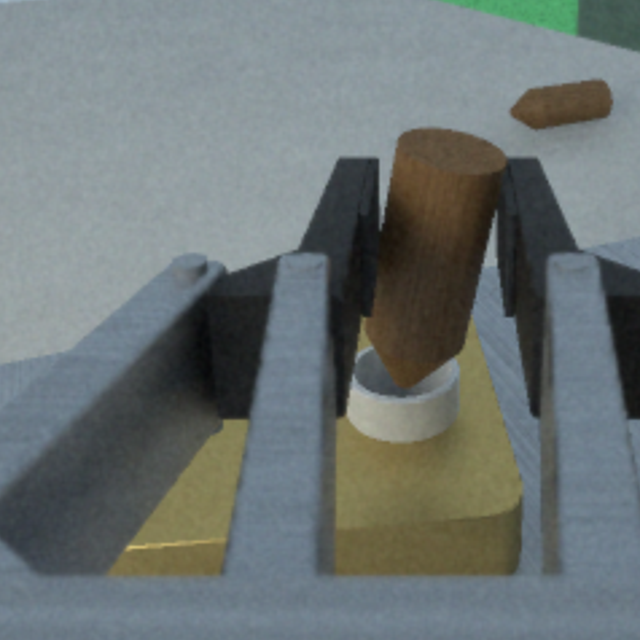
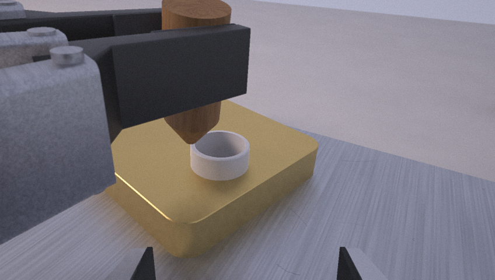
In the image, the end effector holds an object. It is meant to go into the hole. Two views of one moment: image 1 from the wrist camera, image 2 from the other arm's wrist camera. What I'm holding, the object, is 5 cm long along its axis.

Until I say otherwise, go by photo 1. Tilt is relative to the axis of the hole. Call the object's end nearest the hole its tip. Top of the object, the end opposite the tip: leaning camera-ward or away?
Camera-ward
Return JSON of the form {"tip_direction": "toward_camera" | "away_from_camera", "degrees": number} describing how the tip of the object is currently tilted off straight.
{"tip_direction": "away_from_camera", "degrees": 3}
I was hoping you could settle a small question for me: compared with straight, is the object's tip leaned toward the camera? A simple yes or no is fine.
No
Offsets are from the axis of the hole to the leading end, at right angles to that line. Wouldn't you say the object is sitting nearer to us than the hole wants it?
Yes
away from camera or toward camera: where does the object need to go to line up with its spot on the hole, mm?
away from camera, 14.7 mm
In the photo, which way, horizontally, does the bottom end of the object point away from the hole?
Left
